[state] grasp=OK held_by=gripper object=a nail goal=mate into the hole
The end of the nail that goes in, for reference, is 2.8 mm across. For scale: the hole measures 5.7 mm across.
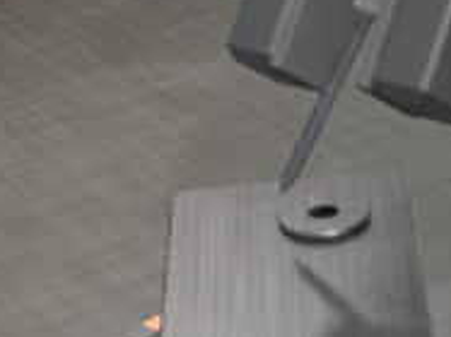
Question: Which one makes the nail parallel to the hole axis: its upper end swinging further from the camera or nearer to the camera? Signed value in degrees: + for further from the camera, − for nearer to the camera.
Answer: 25

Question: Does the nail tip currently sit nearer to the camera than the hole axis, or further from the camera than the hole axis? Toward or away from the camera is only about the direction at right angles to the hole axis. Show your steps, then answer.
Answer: Lower end at (281, 194), hole at (323, 211)
Gap along the axis ≈ 6.6 mm
Pushed straight in, it lands at (285, 227)
Its miss has a component of 11.4 px nearer to the camera
Scale that way ≈ 2.63 px/mm
Offset = 11.4 / 2.63 = 4.3 mm
Answer: Nearer

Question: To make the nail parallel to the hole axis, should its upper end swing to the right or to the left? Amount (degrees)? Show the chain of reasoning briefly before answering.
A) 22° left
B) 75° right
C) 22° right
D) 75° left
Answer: Lower end at (281, 194)
30 mm back along its center line: (335, 81)
If it were straight, that would be at (261, 35)
The difference has a component of 67.5 px to the right
At about 6.04 px/mm, that's 67.5 / 6.04 = 11.2 mm
Its upper end leans asin(11.2 / 30) = 22° that way, so its lower end points to the left
Answer: A

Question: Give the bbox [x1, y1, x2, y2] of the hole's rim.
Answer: [307, 204, 339, 219]

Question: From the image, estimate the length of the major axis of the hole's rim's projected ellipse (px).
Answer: 32 px

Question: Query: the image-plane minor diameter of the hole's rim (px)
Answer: 15 px

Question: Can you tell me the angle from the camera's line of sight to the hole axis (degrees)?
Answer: 63°

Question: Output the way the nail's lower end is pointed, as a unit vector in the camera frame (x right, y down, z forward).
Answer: [-0.29, 0.68, 0.68]

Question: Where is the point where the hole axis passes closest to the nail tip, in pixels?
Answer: (319, 178)
